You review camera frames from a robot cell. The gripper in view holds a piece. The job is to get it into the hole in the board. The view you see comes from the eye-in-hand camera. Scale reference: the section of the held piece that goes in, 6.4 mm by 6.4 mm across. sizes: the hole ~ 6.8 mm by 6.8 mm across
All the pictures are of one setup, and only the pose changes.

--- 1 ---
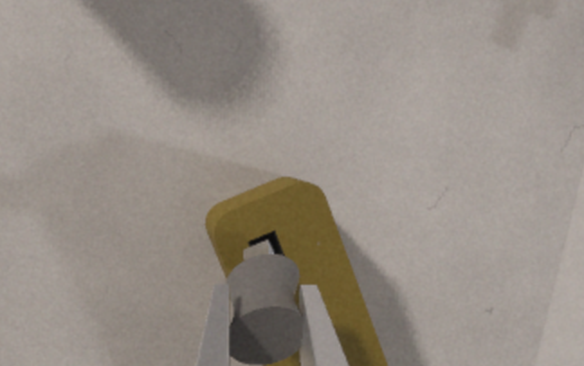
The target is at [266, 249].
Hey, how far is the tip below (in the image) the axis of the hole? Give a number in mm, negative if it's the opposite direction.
1.0
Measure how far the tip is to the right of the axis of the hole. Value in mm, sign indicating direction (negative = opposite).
-1.7
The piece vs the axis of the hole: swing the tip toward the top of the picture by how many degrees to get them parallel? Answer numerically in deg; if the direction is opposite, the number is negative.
-18.5
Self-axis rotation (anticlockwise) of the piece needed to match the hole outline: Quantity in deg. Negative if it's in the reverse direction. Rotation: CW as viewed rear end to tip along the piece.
-3.9
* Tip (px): [260, 254]
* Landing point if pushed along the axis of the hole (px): [259, 253]
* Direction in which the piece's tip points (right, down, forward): [0.00, -0.50, 0.87]

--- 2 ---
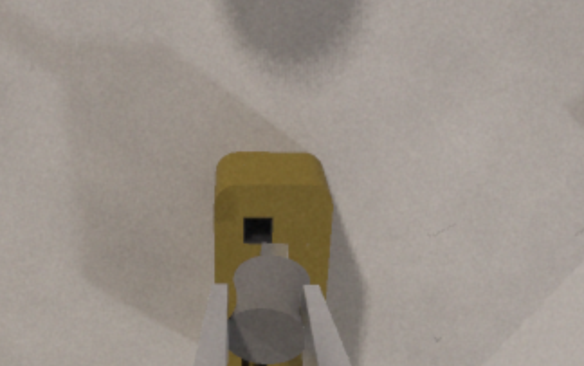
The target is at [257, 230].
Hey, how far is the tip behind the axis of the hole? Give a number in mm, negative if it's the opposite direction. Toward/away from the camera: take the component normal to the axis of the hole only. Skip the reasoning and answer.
3.5
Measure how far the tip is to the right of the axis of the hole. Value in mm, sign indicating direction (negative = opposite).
3.7
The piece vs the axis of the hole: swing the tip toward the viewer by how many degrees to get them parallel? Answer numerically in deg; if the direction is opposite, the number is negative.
0.1
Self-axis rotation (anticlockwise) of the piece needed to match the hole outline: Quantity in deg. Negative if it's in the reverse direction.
0.0
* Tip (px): [275, 254]
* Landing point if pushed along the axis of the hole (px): [273, 241]
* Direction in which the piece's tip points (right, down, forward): [0.11, -0.50, 0.86]

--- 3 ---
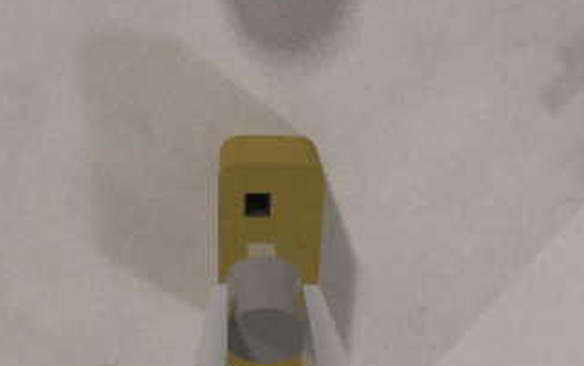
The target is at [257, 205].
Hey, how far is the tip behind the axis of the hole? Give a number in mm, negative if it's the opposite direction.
0.0
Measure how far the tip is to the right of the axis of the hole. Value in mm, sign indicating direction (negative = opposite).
0.0
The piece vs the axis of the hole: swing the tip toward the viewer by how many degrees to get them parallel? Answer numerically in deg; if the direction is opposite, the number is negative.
0.0
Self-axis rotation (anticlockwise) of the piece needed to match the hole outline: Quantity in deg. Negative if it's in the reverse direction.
0.0
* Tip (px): [260, 254]
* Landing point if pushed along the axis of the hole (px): [257, 205]
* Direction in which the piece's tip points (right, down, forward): [0.00, -0.50, 0.87]

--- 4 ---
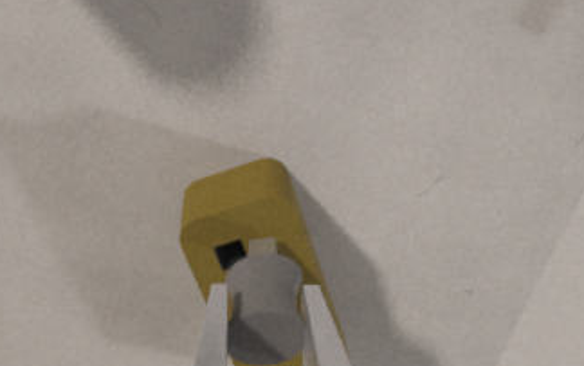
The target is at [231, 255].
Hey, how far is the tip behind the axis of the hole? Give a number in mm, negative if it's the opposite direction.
-2.3
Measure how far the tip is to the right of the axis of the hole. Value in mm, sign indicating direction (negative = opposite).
7.9
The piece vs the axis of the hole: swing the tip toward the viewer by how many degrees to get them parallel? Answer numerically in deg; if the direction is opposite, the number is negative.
-1.1
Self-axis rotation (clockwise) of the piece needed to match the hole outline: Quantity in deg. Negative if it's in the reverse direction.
-9.2
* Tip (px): [263, 249]
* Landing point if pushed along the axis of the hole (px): [263, 245]
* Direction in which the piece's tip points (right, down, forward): [0.03, -0.55, 0.83]
